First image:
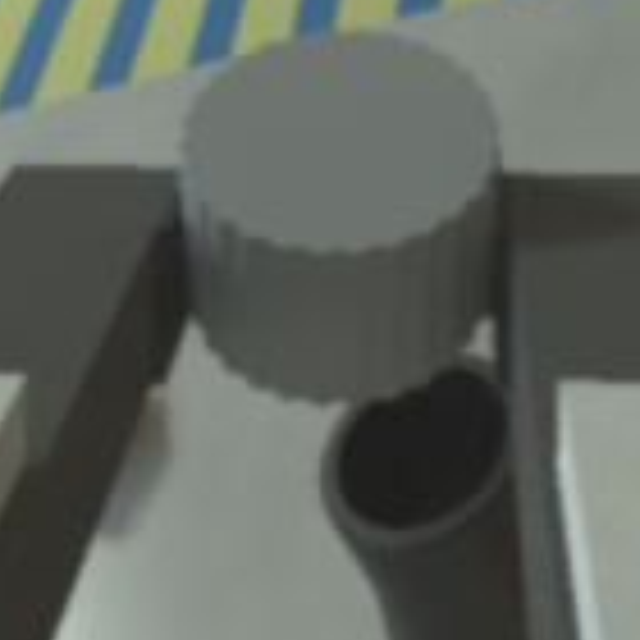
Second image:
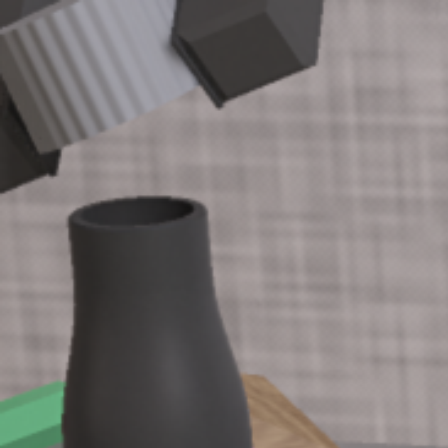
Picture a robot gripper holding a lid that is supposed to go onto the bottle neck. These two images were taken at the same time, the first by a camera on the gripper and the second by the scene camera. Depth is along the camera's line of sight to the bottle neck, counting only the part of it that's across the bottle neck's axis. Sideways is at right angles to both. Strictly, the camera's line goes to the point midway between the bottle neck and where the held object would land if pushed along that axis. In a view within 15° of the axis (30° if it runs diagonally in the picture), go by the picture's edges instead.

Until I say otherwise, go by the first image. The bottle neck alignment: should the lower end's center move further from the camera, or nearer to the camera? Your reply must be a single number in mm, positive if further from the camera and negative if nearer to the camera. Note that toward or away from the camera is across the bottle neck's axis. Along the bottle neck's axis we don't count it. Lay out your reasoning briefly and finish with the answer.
The first image: lower end at [342, 280], bottle neck at [421, 443]
The second image: lower end at [125, 114], bottle neck at [137, 211]
Let g be the gap along the axis, d the offset away from the first image's camera, and s the offset to the right in the first image
s ≈ 1.0 mm
In the first image it looks 14.2 mm out along the axis: 0.67 g + 0.74 d = 14.2
In the second image it looks 13.1 mm out along the axis: 0.97 g - 0.23 d - 0.02 s = 13.1
Solving: g = 14.9 mm, d = 5.7 mm
So: -5.7
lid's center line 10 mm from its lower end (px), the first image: [341, 191]
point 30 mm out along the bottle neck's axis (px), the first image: [282, 199]
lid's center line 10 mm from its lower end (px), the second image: [92, 45]
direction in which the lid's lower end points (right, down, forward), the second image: [0.39, 0.88, 0.27]
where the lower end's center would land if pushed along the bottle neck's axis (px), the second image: [135, 222]
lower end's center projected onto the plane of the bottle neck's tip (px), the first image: [405, 392]
